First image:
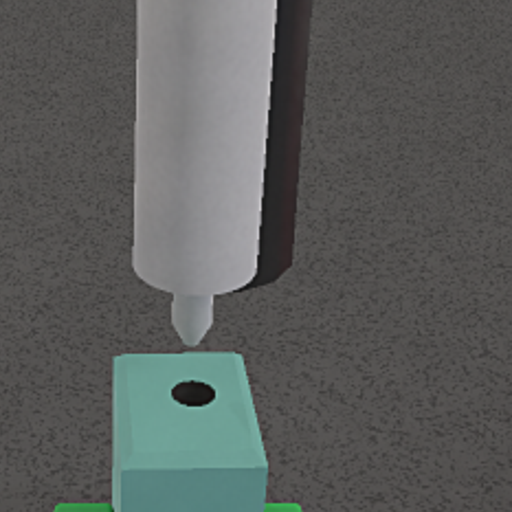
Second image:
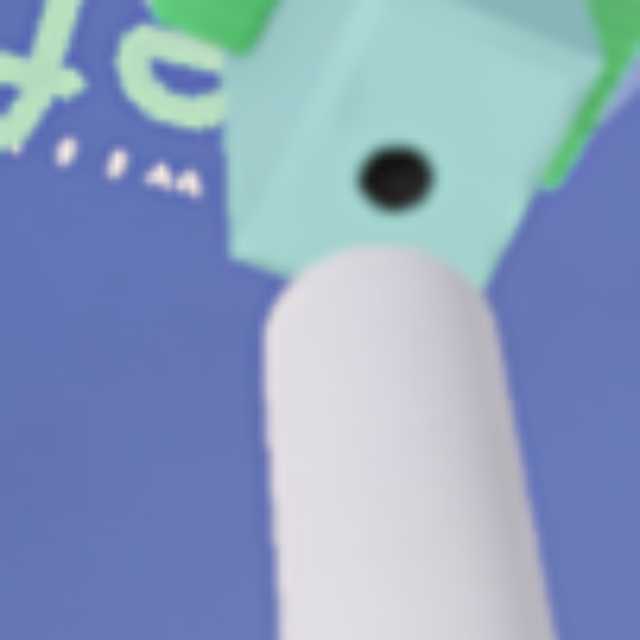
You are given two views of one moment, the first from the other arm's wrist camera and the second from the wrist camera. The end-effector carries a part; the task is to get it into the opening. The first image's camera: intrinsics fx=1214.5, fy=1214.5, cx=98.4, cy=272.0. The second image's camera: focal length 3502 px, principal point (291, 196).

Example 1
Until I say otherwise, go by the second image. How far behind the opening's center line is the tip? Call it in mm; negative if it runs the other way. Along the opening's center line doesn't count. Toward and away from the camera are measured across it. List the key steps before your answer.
The second image: tip at (370, 267), opening at (396, 178)
The first image: tip at (191, 341), opening at (193, 393)
Let g be the gap along the axis, d the offset away from the second image's camera, and s the offset to the right in the second image
s ≈ -2.0 mm
In the second image it looks 4.4 mm out along the axis: 0.45 g + 0.89 d + 0.01 s = 4.4
In the first image it looks 5.0 mm out along the axis: 0.81 g + 0.45 d - 0.37 s = 5.0
Solving: g = 3.5 mm, d = 3.2 mm
Answer: 3.2
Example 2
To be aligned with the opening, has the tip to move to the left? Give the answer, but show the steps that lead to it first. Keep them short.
Tip at (370, 267), opening at (396, 178)
Gap along the axis ≈ 3.5 mm
Pushed straight in, it lands at (366, 236)
Its miss has a component of 37.0 px to the left
Scale that way ≈ 18.87 px/mm
Offset = 37.0 / 18.87 = 2.0 mm
Answer: no
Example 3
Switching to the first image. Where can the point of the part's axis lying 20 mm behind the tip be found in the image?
(199, 155)
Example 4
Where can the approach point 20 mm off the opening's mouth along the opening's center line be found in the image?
(202, 209)
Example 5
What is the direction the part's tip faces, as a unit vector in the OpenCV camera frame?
[0.00, 0.87, 0.50]
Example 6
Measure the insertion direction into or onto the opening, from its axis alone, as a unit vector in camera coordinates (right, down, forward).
[0.00, 0.87, 0.50]
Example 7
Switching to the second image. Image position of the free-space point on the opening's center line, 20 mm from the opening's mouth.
(423, 364)
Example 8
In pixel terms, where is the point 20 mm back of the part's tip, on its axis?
(395, 464)
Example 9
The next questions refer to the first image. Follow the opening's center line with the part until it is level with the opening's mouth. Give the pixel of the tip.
(189, 371)
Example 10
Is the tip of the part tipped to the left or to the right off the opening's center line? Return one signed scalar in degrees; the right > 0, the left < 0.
0
